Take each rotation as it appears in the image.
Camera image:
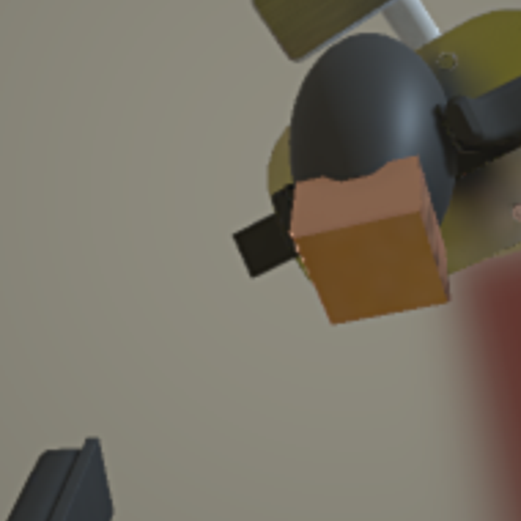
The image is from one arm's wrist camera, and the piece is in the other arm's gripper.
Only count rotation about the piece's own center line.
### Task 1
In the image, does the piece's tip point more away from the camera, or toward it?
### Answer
Toward
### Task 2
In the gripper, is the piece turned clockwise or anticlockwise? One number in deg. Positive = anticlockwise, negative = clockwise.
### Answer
-17
